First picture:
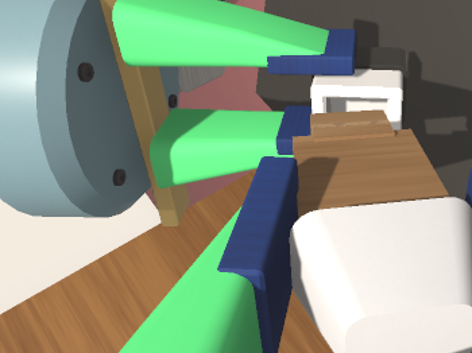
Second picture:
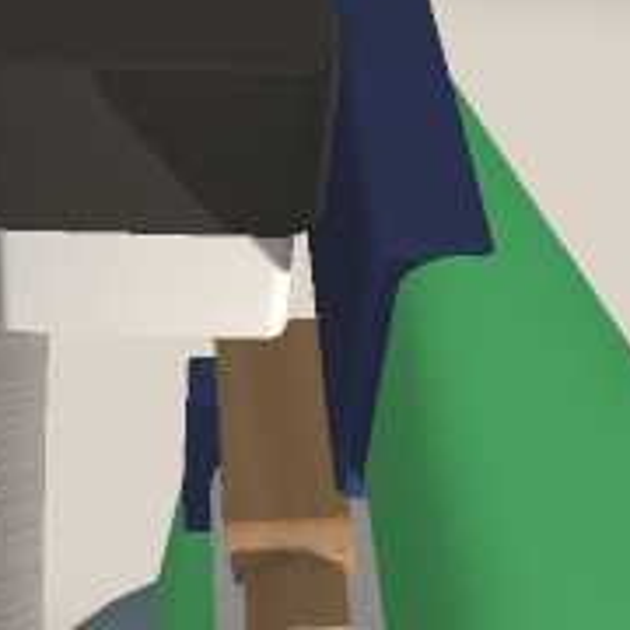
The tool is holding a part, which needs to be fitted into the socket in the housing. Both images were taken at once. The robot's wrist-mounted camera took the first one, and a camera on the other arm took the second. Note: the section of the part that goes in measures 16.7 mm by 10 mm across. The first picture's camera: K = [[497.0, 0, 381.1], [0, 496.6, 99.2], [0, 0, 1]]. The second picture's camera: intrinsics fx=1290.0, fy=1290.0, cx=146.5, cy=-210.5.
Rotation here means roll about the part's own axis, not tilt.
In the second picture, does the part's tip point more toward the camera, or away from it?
Toward
